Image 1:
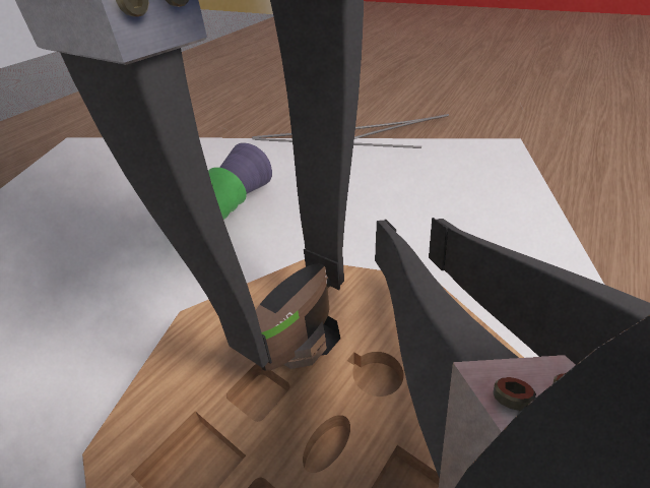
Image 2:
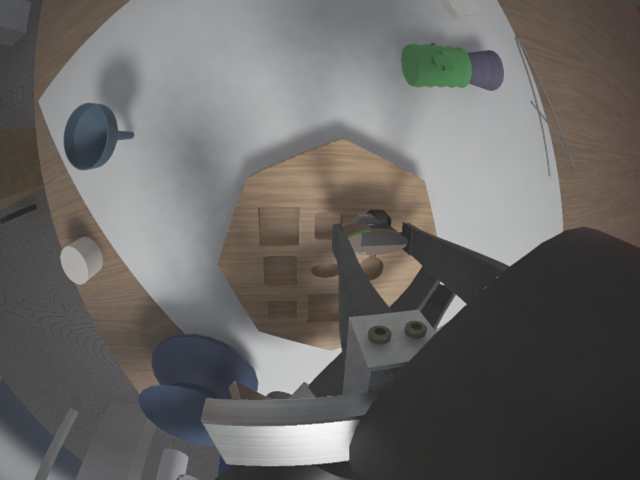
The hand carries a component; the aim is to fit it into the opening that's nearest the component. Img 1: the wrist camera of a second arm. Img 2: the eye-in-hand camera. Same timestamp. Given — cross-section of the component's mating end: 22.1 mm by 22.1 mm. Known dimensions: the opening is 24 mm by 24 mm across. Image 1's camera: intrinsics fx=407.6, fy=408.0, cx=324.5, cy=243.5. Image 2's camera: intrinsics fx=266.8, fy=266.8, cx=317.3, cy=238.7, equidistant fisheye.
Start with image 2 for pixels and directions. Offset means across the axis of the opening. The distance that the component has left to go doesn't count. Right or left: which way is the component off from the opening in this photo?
It's off to the left.

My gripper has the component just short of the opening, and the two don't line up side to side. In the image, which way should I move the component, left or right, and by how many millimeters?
Right, 10.1 mm

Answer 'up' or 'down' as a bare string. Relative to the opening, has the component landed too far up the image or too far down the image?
down

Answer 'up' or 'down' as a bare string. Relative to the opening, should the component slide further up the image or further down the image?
up

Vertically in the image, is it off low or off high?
Low

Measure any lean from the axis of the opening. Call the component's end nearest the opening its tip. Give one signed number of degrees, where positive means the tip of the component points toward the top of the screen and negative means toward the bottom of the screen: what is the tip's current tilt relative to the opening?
-2

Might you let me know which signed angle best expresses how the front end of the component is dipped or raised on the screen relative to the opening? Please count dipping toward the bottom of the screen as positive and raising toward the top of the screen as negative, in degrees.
+2°

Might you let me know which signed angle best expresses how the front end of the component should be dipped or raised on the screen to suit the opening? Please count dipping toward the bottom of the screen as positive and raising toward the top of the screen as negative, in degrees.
-2°
